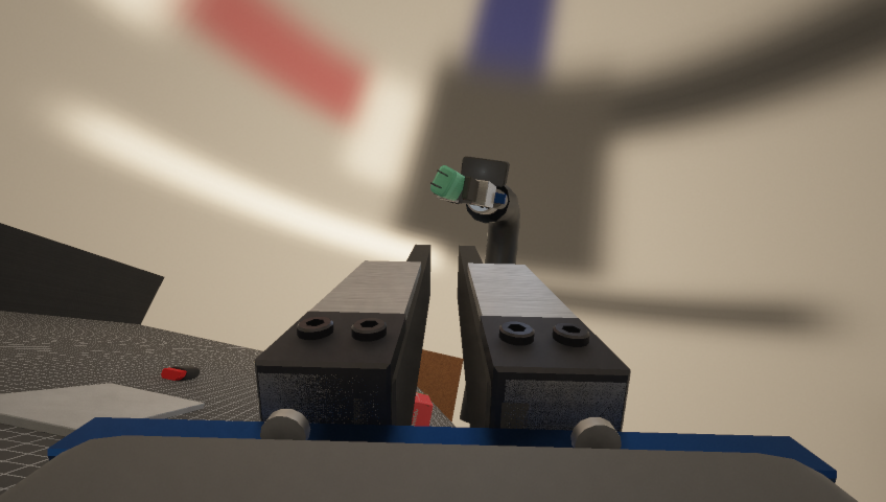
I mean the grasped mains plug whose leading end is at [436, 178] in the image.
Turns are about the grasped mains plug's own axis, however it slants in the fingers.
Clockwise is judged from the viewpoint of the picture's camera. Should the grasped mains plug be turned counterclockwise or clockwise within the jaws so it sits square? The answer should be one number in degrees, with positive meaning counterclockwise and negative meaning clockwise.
20
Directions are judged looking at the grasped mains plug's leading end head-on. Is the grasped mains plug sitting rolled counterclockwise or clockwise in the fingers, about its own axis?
Clockwise
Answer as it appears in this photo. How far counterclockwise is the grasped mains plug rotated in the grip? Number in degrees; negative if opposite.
-20
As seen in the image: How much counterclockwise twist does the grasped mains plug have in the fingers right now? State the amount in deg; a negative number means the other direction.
-20
